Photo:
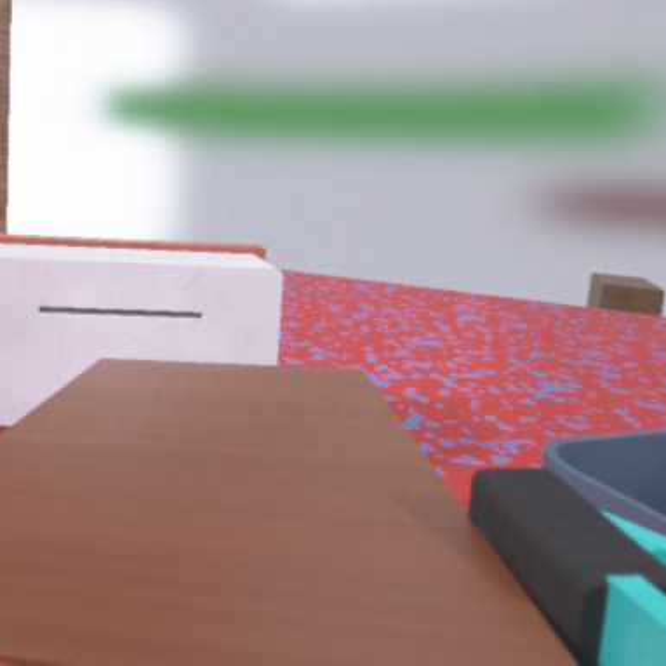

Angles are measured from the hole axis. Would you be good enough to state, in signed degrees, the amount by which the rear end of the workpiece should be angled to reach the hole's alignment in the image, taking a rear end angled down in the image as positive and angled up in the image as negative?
+5°
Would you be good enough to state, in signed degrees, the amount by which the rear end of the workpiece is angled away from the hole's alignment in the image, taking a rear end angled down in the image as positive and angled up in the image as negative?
-5°
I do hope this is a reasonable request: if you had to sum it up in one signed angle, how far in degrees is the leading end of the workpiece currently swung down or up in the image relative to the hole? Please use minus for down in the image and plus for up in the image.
-5°
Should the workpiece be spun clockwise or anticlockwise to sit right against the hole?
clockwise
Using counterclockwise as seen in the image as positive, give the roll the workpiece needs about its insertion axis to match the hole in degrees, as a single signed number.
-3
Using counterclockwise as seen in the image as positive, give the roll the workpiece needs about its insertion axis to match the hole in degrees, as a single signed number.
-3
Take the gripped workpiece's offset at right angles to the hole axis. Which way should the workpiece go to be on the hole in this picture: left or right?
left
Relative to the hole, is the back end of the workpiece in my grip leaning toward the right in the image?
No
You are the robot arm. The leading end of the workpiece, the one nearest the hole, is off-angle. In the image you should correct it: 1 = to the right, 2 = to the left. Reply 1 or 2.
2
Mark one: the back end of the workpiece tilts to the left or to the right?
left
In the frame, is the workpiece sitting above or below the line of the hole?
Above
